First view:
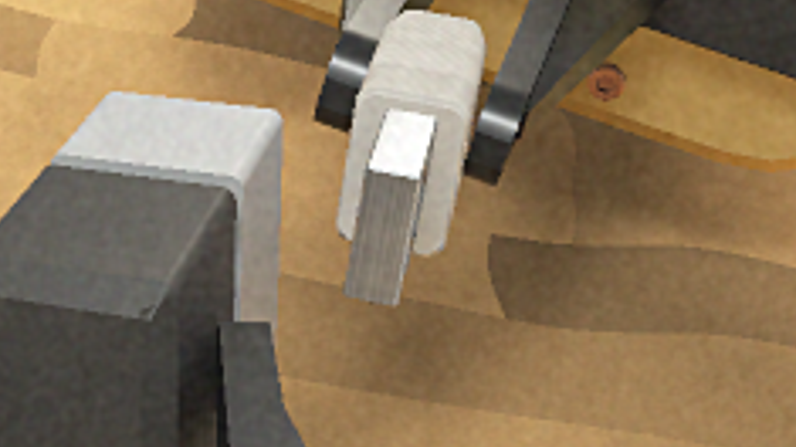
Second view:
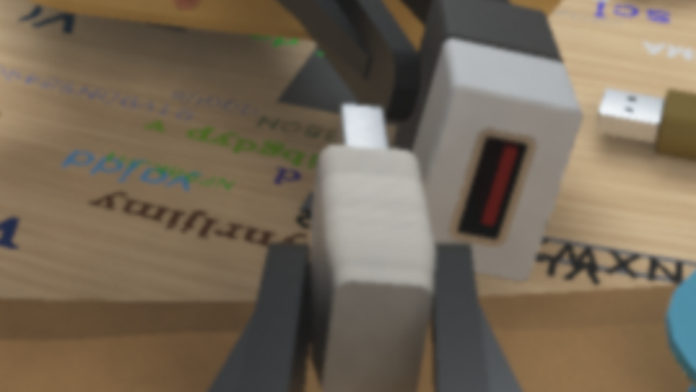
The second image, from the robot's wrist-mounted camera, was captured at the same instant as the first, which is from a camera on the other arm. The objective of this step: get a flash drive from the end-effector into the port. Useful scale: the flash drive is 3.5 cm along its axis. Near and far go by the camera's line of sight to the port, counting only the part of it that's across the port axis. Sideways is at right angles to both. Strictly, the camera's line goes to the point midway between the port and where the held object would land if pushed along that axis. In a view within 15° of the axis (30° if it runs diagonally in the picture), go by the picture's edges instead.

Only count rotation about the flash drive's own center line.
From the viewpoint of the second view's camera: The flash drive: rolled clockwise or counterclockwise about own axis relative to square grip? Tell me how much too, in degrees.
Clockwise, 8°

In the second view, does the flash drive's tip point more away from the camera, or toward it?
Away

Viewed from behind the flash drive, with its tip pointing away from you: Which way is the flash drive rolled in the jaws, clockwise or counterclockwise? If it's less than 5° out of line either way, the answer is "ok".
Clockwise

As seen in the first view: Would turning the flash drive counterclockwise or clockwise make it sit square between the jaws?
Clockwise
